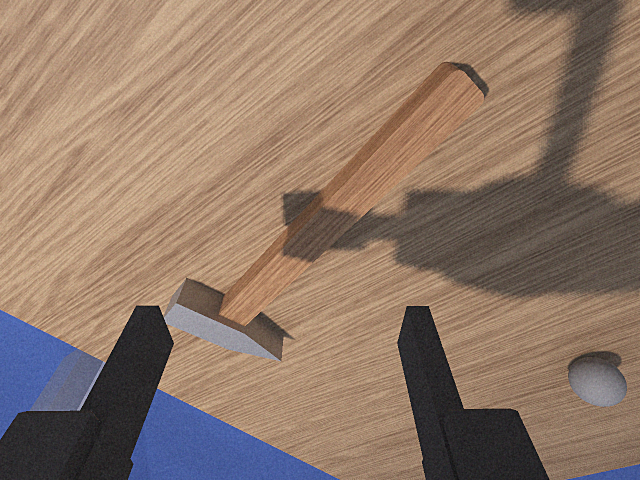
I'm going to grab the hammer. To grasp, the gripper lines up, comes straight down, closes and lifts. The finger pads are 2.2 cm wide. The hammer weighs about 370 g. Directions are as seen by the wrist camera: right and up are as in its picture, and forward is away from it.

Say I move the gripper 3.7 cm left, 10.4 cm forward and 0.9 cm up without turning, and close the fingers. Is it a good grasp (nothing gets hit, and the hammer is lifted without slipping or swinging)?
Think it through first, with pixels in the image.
Open fingertips: (180, 272) and (309, 273)
Their height above the table: 0.8 cm
Way in: clear.
The fingers overlap it by 1.0 cm from their tips.
Width at the pads: 3.3 cm
Once gripped, the pads press on it head-on.
Weight: about 370 g
Center of mass: (232, 310), 4.5 cm horizontally from the middle of where it's gripped
The pads can hold that.
Answer: Yes.

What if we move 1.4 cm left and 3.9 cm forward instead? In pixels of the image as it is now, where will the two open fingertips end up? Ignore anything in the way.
(174, 304) and (354, 305)

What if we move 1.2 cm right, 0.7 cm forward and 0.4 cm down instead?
(206, 331) and (428, 331)

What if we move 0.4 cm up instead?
(167, 313) and (401, 313)
